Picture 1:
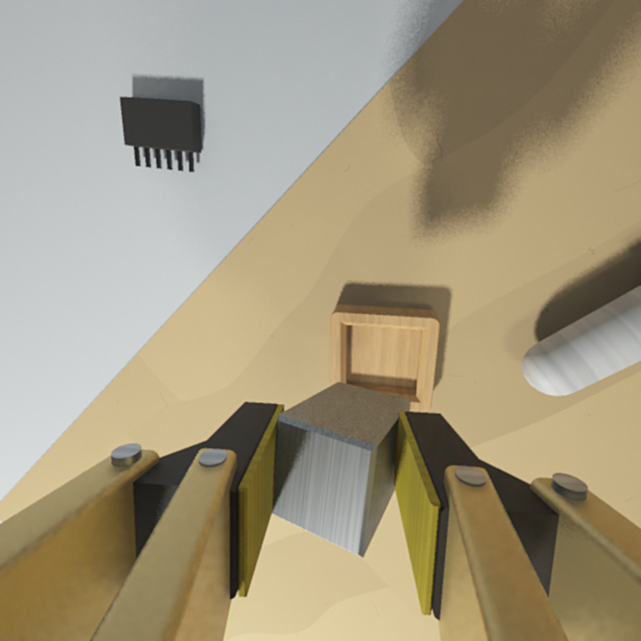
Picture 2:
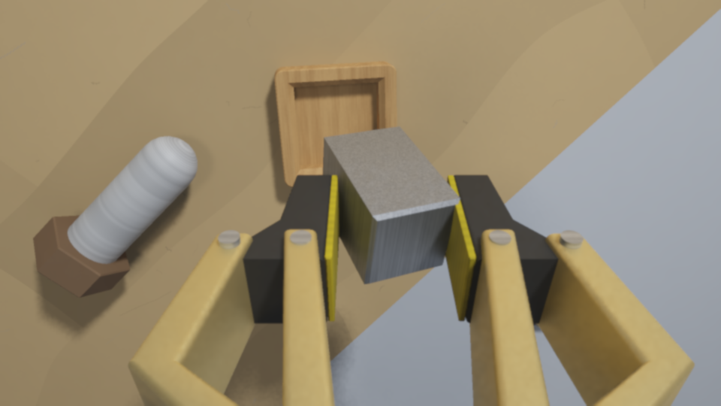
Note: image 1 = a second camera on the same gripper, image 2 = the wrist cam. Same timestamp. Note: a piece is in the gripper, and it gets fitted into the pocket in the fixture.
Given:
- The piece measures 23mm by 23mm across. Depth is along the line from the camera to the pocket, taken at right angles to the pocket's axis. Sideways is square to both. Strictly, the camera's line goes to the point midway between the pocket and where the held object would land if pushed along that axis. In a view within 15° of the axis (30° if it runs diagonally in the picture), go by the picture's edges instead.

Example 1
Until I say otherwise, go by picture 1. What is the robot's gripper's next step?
Swing the piece's tail end 14° to the right and 17° away from the viewer, pivoting on its tip. Then guide it straight in.
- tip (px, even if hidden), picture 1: (369, 426)
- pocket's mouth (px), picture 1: (381, 362)
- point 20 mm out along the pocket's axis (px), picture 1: (377, 389)
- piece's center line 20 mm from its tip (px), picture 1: (345, 452)
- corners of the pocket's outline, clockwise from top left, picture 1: (345, 326), (422, 332), (416, 398), (344, 390)
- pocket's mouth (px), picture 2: (339, 128)
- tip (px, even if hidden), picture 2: (358, 163)
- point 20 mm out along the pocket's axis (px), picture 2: (346, 142)
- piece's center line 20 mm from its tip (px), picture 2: (386, 204)
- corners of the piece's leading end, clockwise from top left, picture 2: (325, 137), (395, 127), (386, 186), (323, 197)
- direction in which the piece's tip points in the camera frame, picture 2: [-0.37, -0.61, 0.70]
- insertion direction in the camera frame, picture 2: [-0.15, -0.39, 0.91]
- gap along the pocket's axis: 41.1 mm
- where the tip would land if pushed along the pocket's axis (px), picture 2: (342, 128)
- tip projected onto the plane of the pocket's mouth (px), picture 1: (378, 361)
